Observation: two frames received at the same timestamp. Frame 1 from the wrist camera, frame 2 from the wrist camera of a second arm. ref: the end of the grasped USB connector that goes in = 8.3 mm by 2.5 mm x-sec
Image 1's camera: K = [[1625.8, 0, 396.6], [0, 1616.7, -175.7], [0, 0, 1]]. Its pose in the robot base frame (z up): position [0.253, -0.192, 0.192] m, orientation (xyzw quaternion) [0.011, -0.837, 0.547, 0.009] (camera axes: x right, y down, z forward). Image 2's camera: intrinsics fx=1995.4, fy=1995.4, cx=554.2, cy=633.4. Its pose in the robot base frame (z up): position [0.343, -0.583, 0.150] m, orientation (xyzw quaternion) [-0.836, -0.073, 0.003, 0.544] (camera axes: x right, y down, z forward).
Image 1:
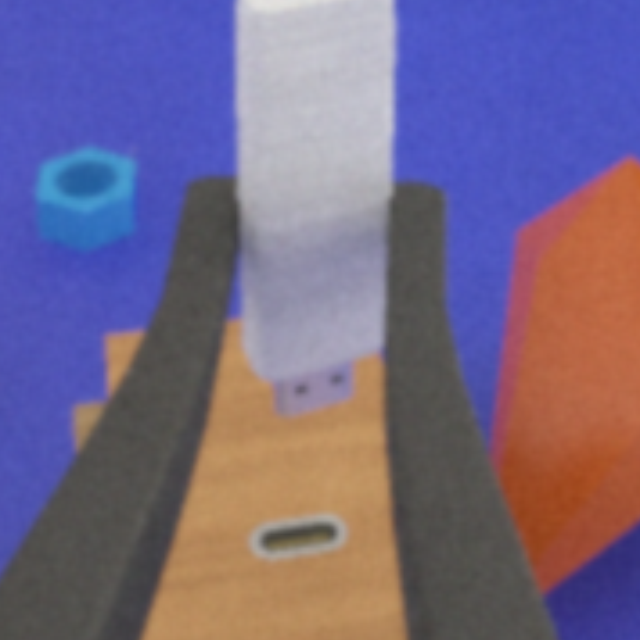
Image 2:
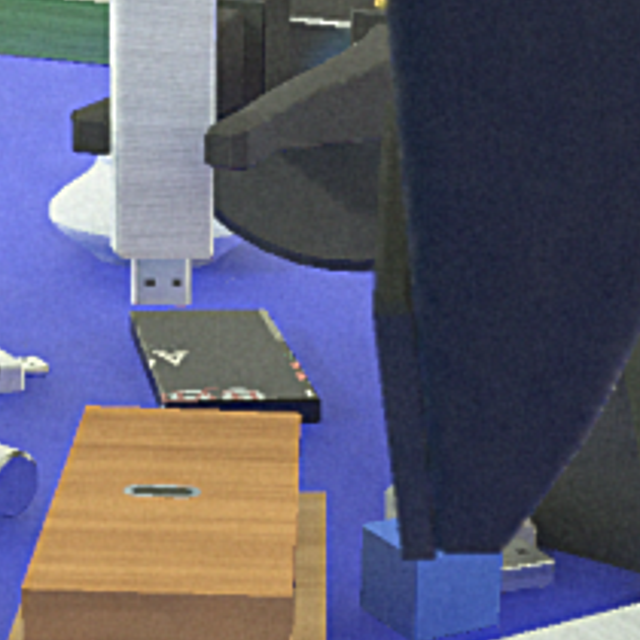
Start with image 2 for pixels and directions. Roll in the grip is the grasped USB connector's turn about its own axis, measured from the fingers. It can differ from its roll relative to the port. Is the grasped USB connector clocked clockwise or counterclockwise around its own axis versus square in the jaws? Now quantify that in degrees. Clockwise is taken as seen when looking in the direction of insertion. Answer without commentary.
Counterclockwise, 25°
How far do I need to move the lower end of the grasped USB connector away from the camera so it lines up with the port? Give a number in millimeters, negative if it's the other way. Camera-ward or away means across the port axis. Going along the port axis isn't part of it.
-6.7
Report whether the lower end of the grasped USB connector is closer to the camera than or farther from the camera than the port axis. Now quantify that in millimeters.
Farther, 6.7 mm
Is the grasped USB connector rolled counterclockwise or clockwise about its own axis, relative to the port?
Counterclockwise
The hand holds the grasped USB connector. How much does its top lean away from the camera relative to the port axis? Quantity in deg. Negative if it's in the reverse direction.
1
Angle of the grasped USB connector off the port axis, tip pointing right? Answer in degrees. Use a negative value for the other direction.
-1
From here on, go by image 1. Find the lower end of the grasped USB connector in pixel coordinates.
(314, 401)
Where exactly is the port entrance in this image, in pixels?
(298, 536)
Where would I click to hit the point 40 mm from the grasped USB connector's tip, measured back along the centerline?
(315, 63)
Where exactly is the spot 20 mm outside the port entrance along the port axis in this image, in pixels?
(299, 396)
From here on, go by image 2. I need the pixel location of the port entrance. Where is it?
(162, 491)
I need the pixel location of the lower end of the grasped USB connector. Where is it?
(162, 303)
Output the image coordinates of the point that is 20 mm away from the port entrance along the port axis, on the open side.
(161, 355)
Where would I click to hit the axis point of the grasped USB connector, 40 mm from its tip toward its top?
(163, 6)
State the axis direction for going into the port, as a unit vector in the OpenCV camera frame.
[-0.07, 0.91, 0.41]
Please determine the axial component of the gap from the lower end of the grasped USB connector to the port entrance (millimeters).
25.5 mm
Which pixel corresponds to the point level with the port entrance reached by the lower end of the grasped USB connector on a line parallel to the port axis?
(163, 475)
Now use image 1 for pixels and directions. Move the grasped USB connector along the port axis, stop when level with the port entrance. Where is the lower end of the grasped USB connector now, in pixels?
(312, 585)
